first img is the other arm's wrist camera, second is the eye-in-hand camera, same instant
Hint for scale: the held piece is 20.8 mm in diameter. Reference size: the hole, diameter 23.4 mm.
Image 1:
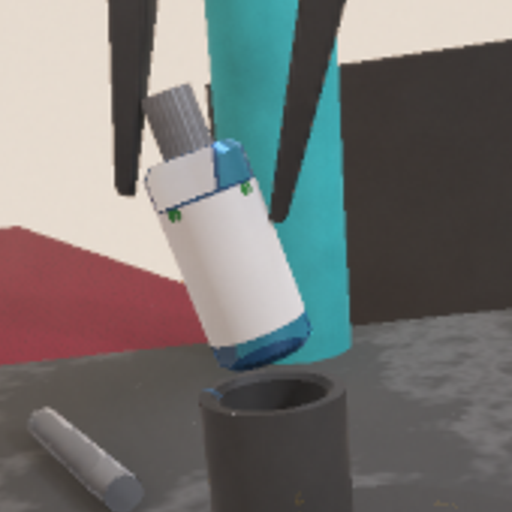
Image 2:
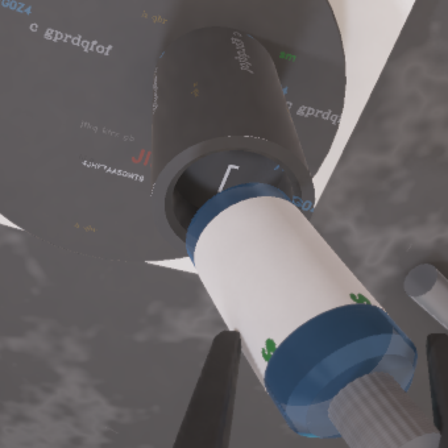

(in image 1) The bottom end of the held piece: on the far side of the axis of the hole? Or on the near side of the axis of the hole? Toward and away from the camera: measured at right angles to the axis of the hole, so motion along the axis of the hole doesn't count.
near side
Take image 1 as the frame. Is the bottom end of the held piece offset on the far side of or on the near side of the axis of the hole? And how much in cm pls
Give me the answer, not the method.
0.19 cm to the near side
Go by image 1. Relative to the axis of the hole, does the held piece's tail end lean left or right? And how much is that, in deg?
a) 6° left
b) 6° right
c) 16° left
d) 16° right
c
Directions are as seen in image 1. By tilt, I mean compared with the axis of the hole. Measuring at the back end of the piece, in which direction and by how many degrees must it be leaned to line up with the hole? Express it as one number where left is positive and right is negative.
-16°
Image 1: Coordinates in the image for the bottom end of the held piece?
[268, 354]
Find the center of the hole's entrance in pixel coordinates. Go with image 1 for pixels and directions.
[272, 389]
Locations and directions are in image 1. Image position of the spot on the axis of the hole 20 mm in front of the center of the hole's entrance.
[264, 298]
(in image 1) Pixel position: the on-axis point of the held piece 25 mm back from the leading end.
[224, 242]
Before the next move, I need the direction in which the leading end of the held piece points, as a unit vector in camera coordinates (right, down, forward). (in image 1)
[0.34, 0.90, 0.27]
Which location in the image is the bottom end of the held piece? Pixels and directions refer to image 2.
[237, 225]
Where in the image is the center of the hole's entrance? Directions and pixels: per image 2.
[233, 205]
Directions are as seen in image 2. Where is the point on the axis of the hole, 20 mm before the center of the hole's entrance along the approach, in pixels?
[246, 276]
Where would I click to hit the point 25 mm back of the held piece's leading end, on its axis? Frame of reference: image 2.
[299, 315]
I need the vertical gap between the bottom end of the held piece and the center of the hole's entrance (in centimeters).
0.85
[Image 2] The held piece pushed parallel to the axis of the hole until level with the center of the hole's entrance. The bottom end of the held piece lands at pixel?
[232, 197]
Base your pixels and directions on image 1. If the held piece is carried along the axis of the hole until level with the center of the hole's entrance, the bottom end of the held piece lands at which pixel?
[271, 392]
